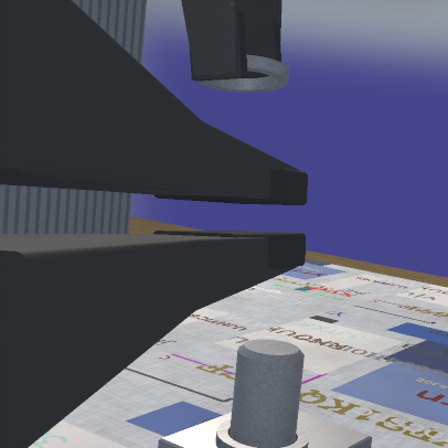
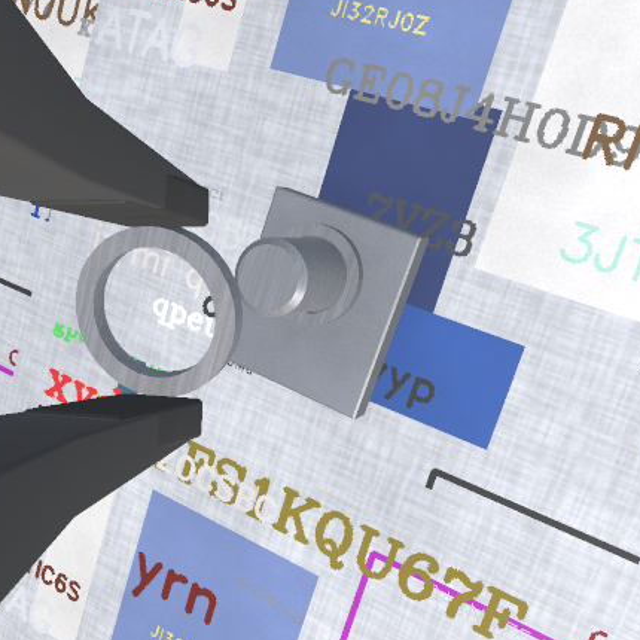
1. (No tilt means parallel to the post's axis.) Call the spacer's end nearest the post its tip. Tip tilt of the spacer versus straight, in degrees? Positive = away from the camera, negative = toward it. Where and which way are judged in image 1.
-11°
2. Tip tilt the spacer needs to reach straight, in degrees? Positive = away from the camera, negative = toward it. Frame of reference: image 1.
+11°
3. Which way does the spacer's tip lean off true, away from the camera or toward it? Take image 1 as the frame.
Toward
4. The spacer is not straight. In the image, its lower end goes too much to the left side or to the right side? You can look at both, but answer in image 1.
right
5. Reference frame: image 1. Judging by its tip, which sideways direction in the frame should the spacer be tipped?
Left
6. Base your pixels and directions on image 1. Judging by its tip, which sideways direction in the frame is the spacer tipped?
Right
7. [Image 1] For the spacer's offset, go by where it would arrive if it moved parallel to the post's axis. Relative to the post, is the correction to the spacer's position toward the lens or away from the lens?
Toward the lens
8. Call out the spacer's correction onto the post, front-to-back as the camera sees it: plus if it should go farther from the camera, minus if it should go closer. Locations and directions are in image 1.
-9 mm
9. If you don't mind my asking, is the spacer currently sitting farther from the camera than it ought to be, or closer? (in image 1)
farther
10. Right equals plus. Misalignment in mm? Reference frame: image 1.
-19 mm
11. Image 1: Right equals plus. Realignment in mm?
19 mm
